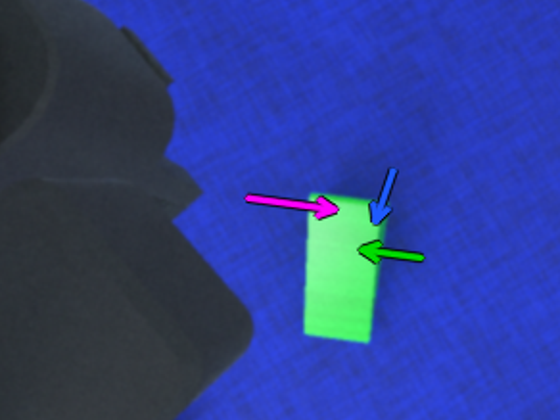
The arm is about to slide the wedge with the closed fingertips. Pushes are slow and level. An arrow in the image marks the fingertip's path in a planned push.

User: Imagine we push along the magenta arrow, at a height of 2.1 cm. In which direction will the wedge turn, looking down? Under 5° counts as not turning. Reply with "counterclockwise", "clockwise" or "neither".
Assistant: clockwise
